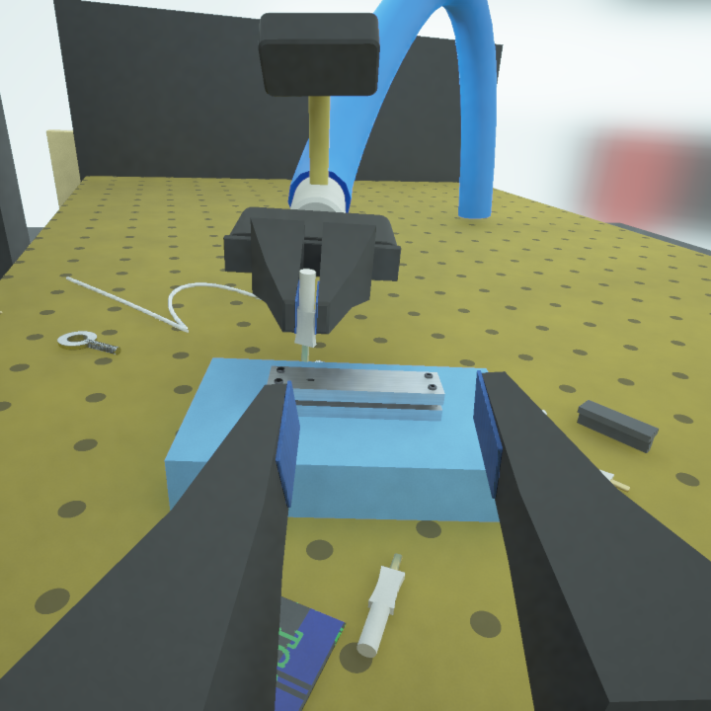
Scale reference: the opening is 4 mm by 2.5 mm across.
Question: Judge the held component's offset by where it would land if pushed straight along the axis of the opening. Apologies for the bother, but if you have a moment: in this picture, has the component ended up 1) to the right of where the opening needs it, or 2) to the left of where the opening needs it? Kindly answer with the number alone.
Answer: 2

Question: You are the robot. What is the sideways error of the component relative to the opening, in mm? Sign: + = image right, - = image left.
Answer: -3 mm

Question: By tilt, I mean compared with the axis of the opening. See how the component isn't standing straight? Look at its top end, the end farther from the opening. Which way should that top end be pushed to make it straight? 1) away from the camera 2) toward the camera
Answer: 1

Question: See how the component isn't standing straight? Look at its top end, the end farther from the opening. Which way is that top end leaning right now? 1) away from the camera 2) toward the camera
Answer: 2

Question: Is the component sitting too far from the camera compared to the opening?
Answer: No

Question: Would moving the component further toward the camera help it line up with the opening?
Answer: No
